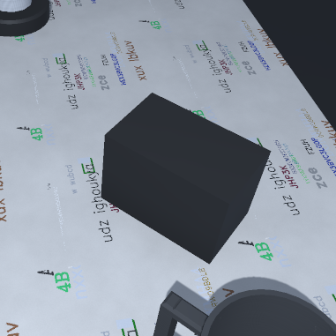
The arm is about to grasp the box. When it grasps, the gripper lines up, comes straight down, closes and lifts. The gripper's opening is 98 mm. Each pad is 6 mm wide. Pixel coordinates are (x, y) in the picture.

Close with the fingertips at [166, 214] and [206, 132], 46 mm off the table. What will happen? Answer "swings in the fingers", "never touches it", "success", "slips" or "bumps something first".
success
